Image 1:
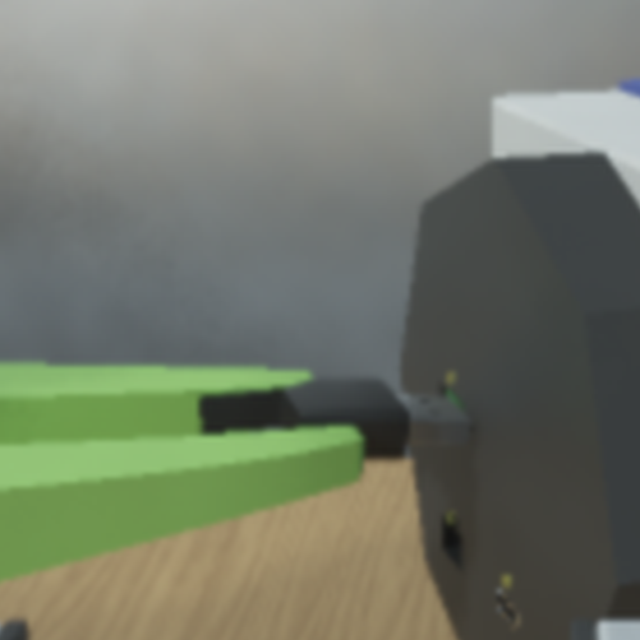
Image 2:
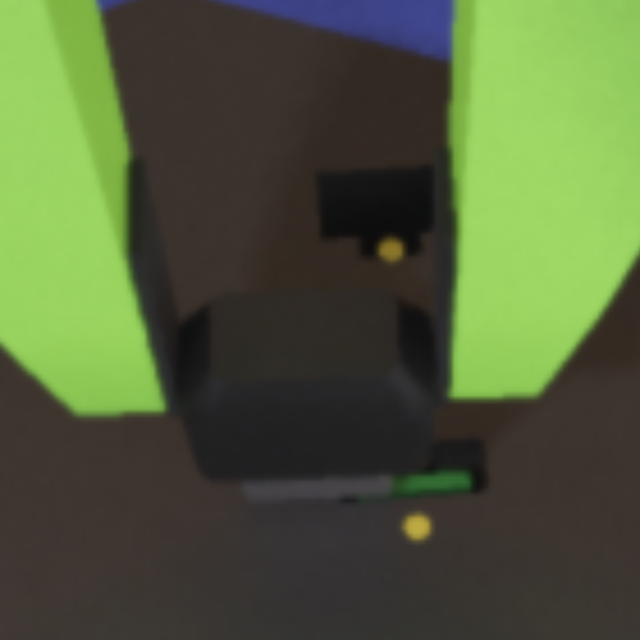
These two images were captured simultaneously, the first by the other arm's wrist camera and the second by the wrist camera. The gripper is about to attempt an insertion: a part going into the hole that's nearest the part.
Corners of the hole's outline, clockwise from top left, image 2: (334, 447), (483, 436), (490, 491), (338, 503)
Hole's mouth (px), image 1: (452, 406)
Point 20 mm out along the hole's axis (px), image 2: (412, 352)
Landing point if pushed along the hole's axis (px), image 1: (467, 419)
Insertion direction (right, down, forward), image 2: [-0.03, 0.42, 0.91]

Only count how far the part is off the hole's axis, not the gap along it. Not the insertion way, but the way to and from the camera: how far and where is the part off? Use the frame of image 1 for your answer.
7.4 mm too close to the camera

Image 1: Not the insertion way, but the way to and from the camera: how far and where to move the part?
7.4 mm farther from the camera
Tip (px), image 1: (459, 420)

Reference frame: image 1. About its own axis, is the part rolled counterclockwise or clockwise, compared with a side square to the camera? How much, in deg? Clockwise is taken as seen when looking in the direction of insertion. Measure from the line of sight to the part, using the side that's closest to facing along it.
Unclear from this view: probably between 27° clockwise and 5° counterclockwise. I'd look again from closer, or from another side.

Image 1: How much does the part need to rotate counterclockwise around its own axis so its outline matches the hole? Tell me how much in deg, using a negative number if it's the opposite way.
2

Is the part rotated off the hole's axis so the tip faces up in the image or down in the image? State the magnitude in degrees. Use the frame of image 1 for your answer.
Down, 7°

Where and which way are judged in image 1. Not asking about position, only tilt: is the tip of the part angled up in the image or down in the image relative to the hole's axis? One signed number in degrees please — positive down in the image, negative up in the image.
7
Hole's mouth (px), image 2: (411, 469)
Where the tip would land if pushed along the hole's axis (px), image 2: (318, 480)
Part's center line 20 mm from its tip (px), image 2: (309, 388)

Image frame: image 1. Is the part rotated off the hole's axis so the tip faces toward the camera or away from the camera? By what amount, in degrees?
Away, 3°

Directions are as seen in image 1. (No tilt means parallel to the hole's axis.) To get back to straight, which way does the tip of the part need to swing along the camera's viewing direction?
Toward the camera
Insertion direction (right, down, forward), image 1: [0.93, -0.16, 0.34]
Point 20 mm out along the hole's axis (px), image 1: (344, 419)
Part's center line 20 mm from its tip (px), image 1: (348, 418)
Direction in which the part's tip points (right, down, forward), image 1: [0.92, -0.03, 0.40]

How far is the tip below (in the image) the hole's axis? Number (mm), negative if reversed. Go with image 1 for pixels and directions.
2.5

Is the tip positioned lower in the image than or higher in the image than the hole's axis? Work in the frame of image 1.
Lower
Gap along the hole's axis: 1.5 mm
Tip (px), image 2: (317, 472)
